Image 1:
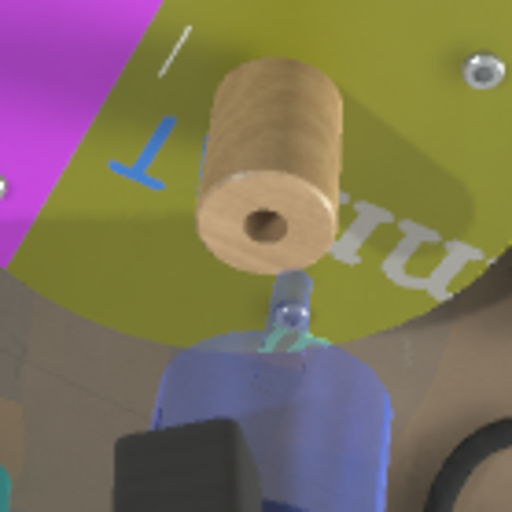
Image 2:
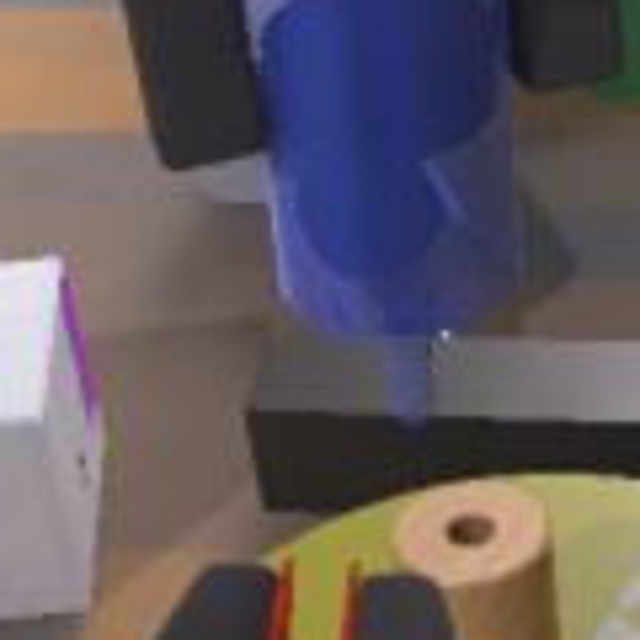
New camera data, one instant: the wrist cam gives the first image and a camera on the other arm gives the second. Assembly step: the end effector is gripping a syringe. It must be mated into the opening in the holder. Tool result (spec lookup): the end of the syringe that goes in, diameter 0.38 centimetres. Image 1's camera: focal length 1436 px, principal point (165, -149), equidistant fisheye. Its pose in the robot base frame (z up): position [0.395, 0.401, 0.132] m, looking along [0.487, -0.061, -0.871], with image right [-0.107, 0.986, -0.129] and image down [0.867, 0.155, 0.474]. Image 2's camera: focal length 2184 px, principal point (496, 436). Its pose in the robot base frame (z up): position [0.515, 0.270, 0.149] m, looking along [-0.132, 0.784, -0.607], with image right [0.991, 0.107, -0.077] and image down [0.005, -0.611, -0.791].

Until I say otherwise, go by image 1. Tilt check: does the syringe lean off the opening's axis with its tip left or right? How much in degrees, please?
right, 2°
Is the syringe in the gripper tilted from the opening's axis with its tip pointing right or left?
right
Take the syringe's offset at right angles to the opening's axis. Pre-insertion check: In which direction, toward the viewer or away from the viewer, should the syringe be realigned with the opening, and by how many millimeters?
Away from the viewer, 3.7 mm
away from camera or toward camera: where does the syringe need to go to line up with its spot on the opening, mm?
away from camera, 3.7 mm
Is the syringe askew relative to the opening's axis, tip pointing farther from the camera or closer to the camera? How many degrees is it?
closer, 1°
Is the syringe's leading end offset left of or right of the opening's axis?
right
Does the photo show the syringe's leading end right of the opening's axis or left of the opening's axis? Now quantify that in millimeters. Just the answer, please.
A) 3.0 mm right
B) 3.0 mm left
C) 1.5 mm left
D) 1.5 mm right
A
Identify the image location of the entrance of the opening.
(265, 226)
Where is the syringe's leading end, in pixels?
(293, 280)
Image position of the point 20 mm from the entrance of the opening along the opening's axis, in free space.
(247, 388)
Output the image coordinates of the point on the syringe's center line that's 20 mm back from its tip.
(265, 463)
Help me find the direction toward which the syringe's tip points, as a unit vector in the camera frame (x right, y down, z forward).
[0.17, -0.49, 0.86]
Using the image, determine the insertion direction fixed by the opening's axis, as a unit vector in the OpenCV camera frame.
[0.13, -0.47, 0.87]
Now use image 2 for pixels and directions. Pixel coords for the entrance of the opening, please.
(470, 530)
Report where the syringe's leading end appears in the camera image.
(416, 412)
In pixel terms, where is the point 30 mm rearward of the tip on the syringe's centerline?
(383, 93)
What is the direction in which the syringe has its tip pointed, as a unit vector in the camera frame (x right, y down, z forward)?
[0.06, 0.77, 0.64]
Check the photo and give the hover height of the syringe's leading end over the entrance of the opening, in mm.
10.3 mm
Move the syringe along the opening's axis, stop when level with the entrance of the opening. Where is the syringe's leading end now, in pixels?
(428, 509)
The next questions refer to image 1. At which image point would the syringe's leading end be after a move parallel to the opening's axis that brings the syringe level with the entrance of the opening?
(300, 201)
